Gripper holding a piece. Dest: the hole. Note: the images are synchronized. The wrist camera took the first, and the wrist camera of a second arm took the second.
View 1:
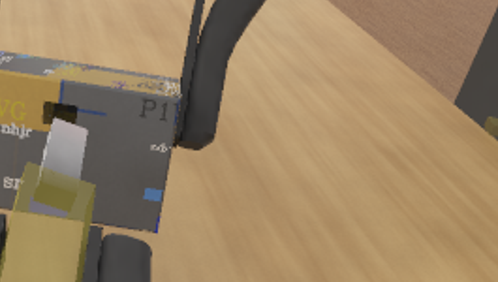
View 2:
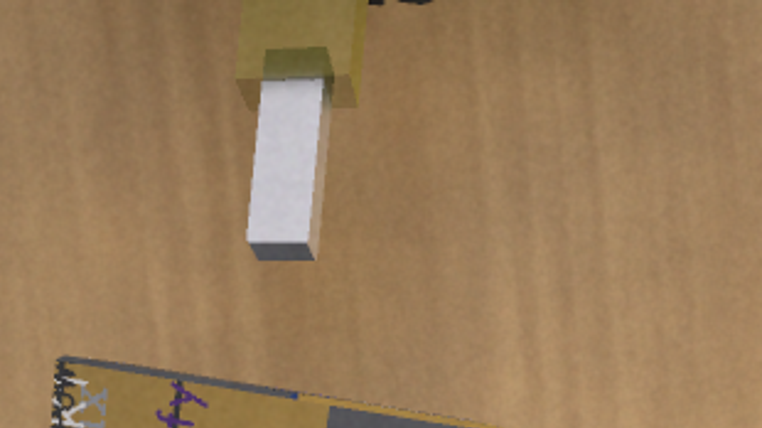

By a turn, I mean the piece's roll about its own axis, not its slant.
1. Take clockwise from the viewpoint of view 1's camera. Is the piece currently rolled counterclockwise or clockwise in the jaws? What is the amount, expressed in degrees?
13.7 degrees clockwise
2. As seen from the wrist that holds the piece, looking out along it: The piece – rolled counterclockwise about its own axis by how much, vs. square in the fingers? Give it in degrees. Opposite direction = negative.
-13.7
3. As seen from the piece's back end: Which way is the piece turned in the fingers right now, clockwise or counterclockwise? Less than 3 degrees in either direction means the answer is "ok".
Clockwise
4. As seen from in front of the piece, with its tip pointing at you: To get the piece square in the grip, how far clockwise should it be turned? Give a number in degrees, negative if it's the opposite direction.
+13.7
